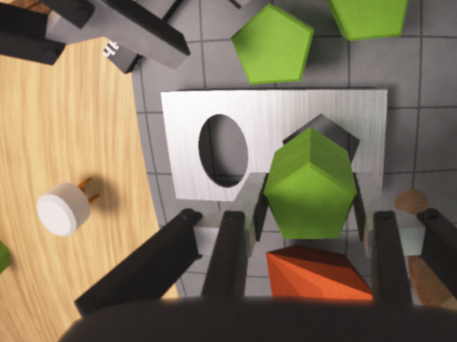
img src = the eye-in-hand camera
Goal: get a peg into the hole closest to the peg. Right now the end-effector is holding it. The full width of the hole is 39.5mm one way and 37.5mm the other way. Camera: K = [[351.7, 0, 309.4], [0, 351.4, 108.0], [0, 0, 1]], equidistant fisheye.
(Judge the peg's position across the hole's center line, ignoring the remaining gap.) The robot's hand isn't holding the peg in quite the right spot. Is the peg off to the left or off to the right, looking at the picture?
It's off to the left.
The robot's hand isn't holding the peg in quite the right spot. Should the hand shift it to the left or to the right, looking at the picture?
It should shift it to the right.
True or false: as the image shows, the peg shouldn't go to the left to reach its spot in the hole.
True
